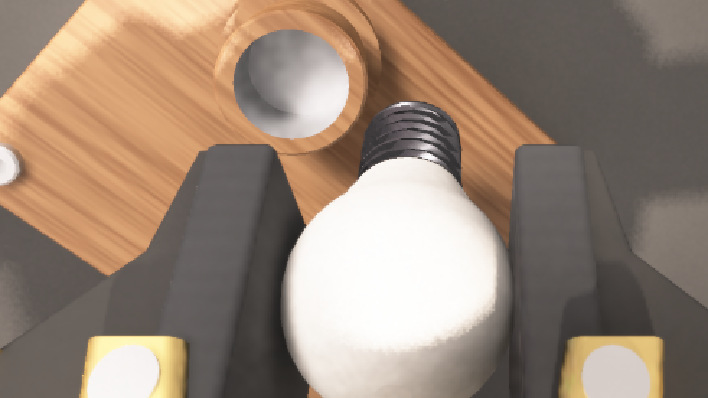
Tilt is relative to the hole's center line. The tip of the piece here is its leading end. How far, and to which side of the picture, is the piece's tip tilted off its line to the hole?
7° to the right

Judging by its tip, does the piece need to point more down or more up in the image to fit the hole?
down

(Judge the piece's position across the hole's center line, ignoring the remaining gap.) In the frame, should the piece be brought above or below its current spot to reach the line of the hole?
Above

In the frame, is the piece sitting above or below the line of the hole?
Below

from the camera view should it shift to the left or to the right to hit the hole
to the left
